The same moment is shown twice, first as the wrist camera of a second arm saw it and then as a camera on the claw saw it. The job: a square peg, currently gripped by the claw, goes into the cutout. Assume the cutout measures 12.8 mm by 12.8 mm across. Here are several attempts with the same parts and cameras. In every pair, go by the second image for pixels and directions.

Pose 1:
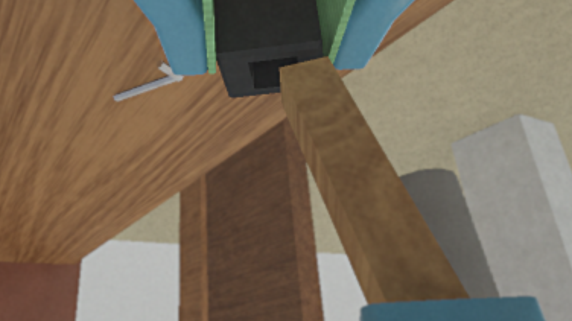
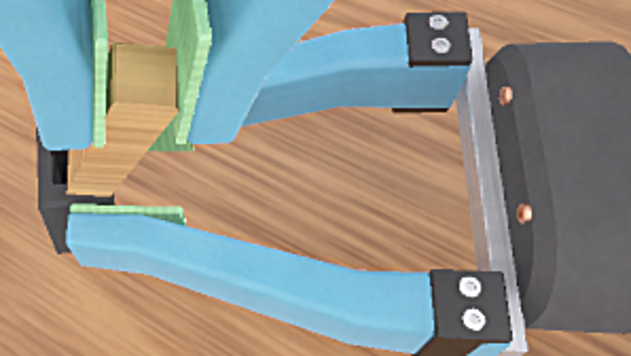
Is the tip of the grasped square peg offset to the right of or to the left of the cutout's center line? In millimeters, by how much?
3.9 mm right
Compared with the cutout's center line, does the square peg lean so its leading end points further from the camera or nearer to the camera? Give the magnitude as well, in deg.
16° further
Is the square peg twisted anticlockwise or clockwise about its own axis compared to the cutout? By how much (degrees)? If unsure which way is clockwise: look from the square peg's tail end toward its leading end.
5° clockwise
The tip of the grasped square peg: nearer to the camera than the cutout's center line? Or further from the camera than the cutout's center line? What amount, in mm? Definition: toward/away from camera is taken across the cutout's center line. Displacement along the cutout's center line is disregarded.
8.0 mm nearer
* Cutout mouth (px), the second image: [73, 163]
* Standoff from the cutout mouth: 6.3 mm

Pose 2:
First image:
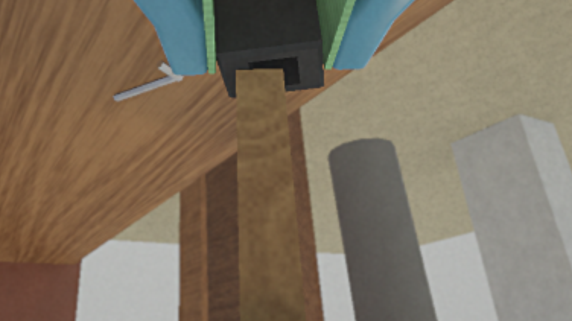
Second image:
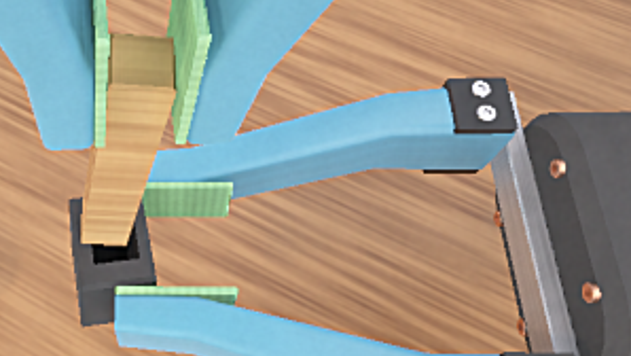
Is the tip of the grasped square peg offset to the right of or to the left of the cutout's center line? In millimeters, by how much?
3.1 mm left
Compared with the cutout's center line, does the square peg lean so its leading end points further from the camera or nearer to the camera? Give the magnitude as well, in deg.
1° nearer
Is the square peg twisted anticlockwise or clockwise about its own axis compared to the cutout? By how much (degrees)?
9° clockwise
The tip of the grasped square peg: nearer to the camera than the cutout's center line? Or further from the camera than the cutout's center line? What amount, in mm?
4.2 mm further
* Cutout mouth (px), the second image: [113, 239]
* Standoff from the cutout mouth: 0.6 mm

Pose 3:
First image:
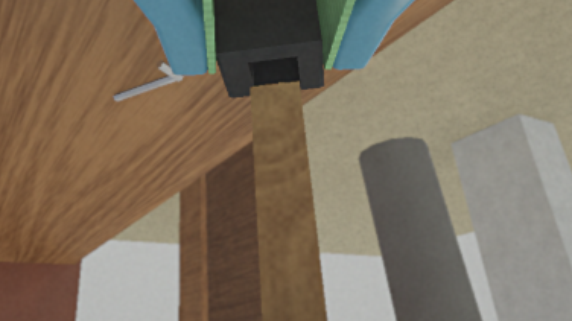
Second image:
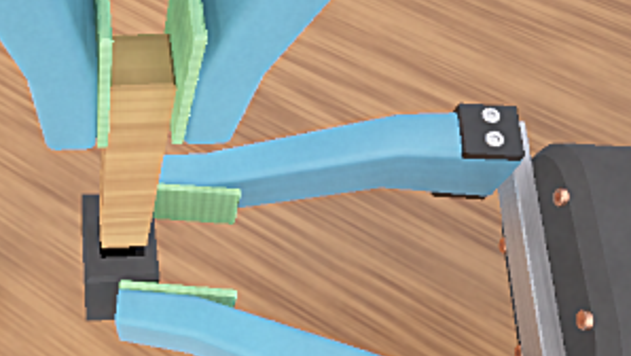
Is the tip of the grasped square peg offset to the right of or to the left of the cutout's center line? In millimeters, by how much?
0.0 mm
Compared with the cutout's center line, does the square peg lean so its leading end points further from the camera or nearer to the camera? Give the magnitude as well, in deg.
0°
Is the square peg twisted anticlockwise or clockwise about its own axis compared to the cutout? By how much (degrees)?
0°
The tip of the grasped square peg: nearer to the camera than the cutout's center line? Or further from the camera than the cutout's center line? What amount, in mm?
0.0 mm
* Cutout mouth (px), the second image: [121, 236]
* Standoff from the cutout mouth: 6.9 mm

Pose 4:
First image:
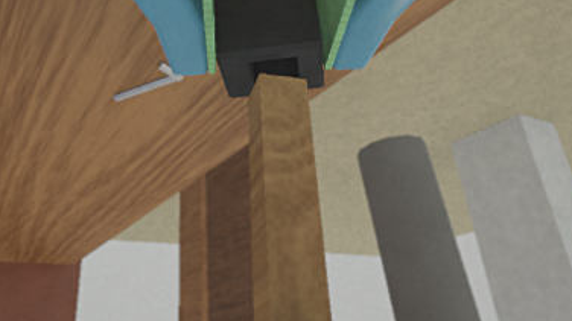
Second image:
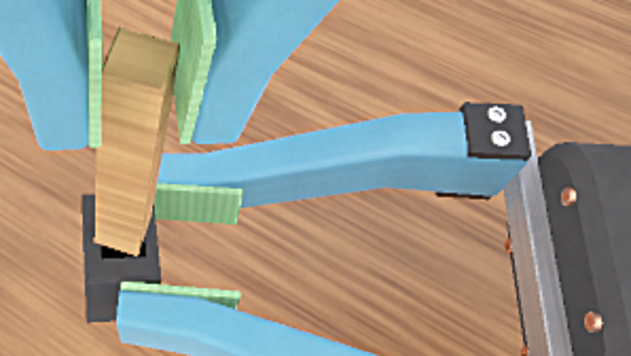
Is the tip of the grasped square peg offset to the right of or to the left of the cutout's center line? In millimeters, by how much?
0.0 mm
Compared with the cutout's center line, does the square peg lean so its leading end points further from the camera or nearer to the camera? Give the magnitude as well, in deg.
1° nearer
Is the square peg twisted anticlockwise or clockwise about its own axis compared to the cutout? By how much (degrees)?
22° clockwise
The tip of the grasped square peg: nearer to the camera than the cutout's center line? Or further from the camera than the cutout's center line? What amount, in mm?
0.0 mm
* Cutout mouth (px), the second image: [122, 236]
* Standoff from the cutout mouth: 4.5 mm
